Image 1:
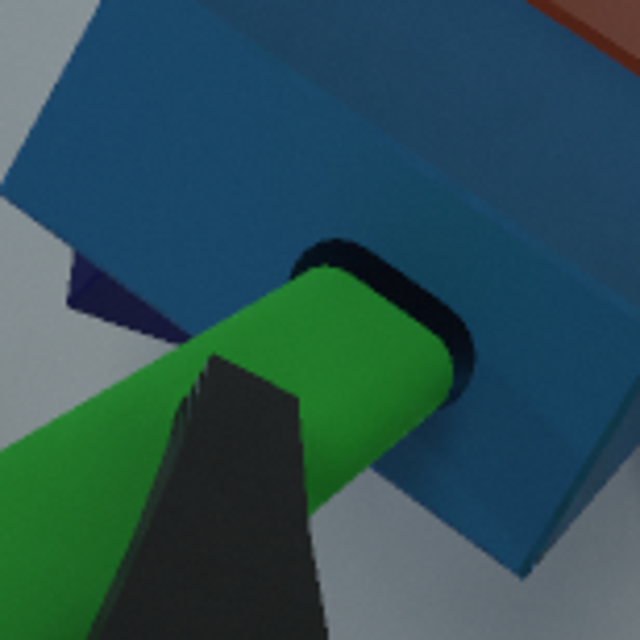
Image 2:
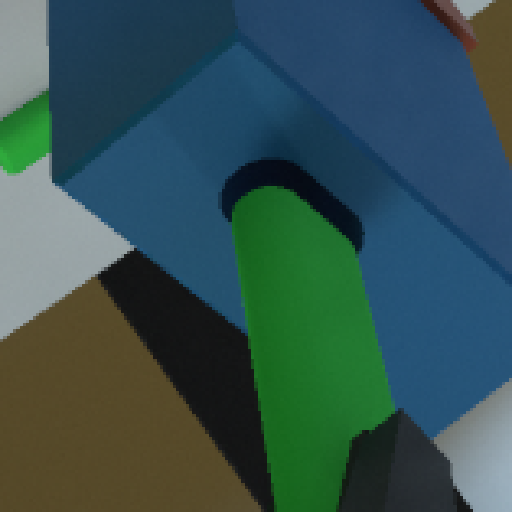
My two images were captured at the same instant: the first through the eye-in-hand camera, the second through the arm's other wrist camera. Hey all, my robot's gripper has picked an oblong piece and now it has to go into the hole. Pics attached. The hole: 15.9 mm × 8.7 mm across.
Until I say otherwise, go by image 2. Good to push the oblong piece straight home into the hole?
Yes. It's lined up and straight, so slide it straight in.
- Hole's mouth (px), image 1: [379, 325]
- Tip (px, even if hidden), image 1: [373, 338]
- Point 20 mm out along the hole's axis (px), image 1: [278, 395]
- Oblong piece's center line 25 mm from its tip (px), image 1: [239, 432]
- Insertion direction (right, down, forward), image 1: [0.32, -0.03, 0.95]
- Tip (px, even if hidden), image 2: [293, 233]
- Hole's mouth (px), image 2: [293, 219]
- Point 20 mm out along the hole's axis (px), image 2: [322, 358]
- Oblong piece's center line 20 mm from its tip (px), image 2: [322, 375]
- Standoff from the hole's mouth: 3 mm
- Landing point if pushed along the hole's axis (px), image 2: [289, 215]
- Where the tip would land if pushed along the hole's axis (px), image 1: [385, 329]
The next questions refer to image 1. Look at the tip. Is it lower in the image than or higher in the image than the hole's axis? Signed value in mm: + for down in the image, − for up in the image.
0
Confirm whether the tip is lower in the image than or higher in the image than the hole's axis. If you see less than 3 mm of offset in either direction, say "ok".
ok
